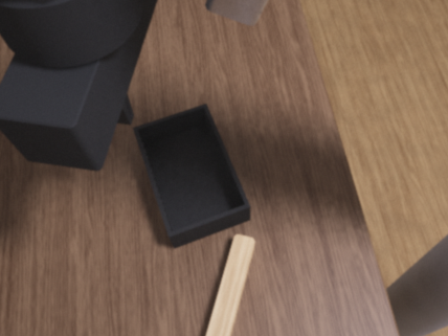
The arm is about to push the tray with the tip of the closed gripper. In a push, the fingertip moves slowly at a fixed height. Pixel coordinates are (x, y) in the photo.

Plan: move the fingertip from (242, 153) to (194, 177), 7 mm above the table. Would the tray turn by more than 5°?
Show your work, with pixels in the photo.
In the photo, it goes mostly left.
The center of mass is at (191, 175).
The push's line passes through the center of mass.
Pushing left, through the center of mass, slides it with almost no turn.
Answer: No
